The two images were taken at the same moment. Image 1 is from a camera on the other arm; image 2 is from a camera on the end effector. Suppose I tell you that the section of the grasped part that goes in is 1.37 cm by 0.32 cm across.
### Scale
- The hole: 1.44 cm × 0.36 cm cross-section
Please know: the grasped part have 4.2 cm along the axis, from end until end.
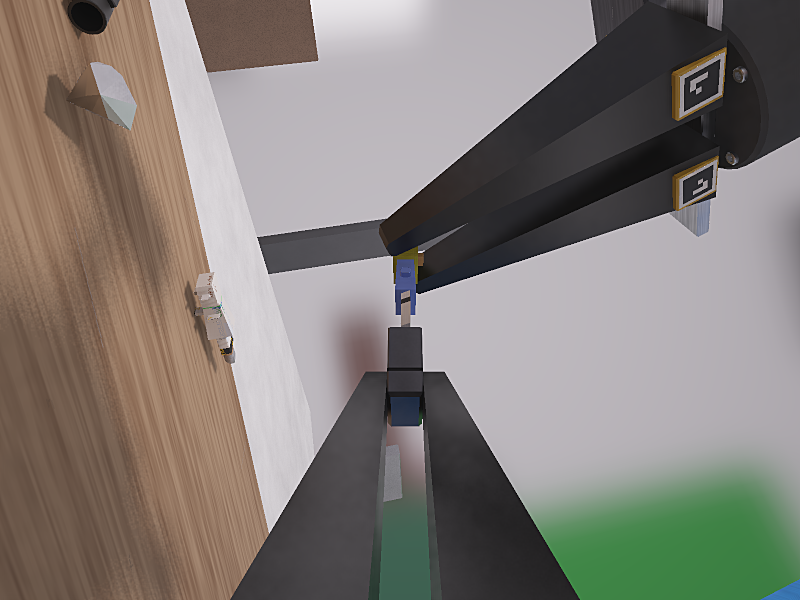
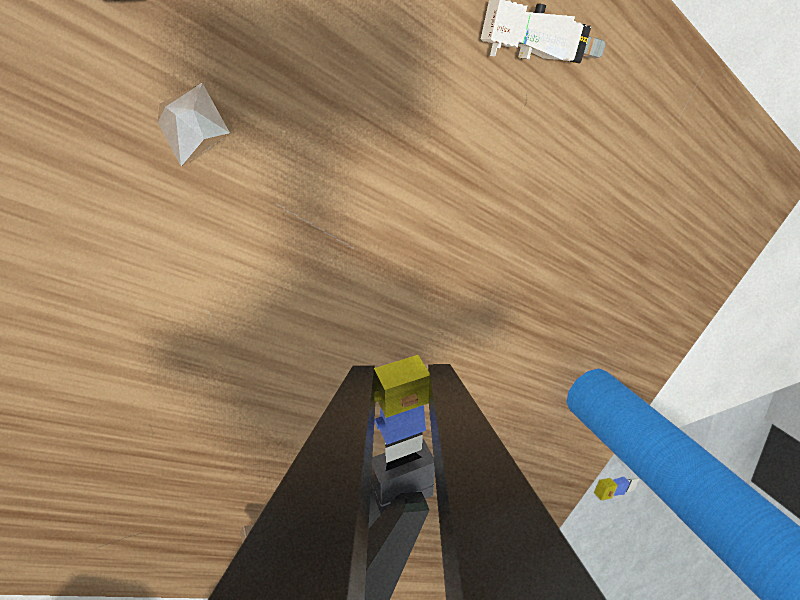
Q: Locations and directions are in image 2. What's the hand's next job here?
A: It's lined up and straight, so push it straight in.
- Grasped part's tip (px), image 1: (405, 334)
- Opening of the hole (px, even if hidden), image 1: (405, 346)
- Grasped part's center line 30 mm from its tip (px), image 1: (405, 269)
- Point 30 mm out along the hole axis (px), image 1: (405, 278)
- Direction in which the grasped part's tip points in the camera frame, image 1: [0.00, 0.77, -0.64]
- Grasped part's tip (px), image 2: (402, 452)
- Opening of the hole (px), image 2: (402, 460)
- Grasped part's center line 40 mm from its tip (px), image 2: (402, 376)
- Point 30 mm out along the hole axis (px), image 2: (401, 407)
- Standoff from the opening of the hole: 4.8 mm
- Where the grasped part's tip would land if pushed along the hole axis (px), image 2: (402, 460)
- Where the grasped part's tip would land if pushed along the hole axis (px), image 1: (405, 346)
